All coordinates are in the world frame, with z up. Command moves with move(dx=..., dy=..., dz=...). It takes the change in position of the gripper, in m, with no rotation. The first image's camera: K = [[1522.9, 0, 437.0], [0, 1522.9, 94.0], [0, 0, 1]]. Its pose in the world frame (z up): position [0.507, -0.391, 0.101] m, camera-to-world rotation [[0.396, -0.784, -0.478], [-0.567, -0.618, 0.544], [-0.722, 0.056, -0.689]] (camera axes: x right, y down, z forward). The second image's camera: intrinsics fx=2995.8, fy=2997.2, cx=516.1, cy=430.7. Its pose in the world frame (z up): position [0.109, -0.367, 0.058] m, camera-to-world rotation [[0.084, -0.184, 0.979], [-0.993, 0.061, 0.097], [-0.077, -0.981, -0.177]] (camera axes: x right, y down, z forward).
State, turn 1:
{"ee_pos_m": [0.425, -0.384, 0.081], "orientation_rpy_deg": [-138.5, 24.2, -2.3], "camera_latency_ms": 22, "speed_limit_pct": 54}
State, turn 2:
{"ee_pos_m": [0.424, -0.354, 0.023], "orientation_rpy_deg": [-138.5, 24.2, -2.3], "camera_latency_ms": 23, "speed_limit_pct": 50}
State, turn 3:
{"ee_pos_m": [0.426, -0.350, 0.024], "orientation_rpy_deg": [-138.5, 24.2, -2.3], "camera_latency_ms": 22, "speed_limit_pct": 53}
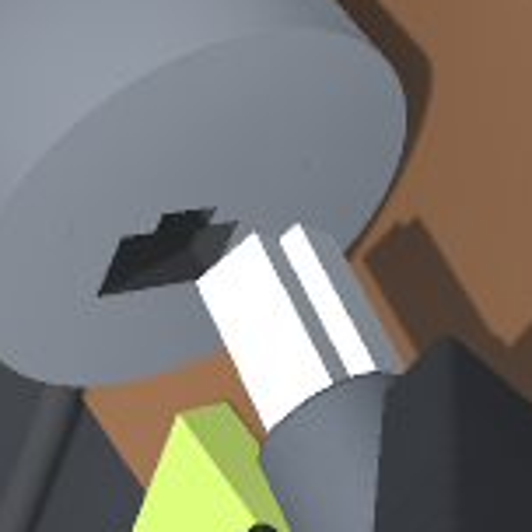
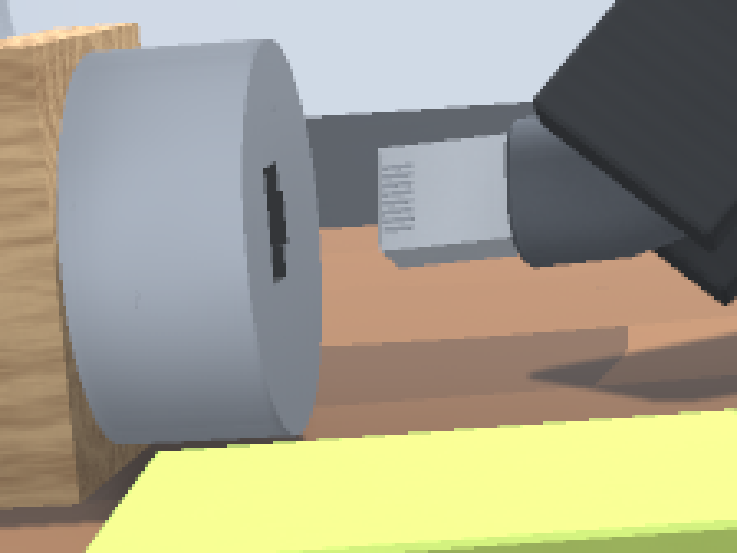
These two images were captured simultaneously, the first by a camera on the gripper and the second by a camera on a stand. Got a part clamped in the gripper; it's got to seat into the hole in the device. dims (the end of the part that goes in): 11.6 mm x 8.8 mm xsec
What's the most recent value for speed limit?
53%

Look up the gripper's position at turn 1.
[0.425, -0.384, 0.081]

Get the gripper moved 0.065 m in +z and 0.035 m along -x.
move(dx=-0.035, dy=0.000, dz=0.065)
